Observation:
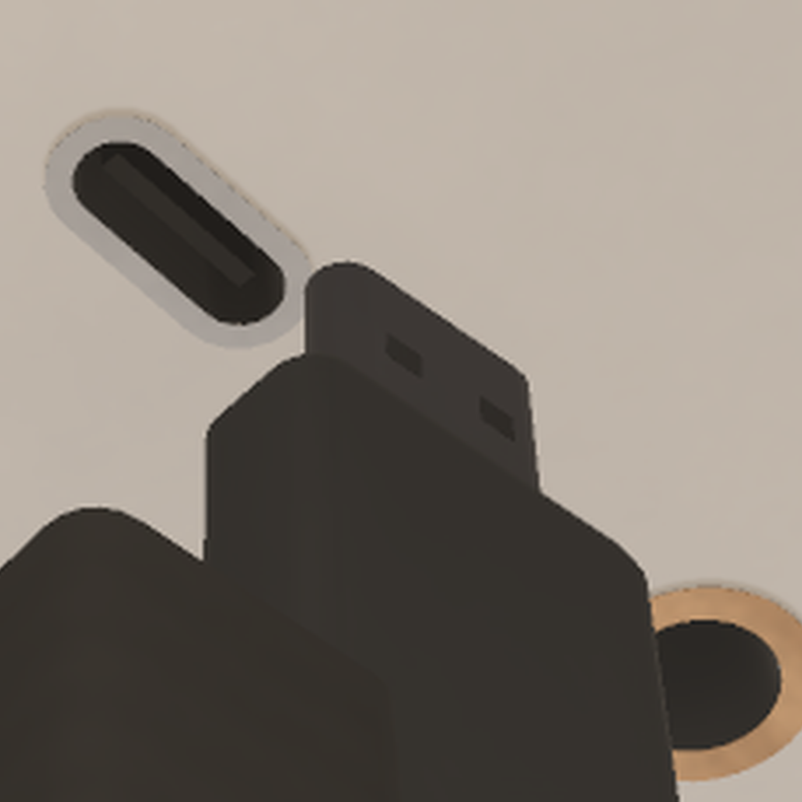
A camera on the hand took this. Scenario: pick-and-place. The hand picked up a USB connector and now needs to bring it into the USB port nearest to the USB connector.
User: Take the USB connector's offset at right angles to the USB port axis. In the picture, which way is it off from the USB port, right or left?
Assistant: right
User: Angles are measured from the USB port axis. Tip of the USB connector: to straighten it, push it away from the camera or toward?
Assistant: Away
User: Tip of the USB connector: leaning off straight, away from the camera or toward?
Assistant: Toward
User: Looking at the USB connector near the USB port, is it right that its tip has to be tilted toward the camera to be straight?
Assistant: No
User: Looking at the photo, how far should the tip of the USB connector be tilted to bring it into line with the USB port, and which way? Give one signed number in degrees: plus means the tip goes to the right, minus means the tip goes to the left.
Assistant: -5°
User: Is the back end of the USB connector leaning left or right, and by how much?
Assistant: Left, 5°
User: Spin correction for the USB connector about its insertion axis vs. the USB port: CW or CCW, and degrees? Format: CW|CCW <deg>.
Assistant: CW 7
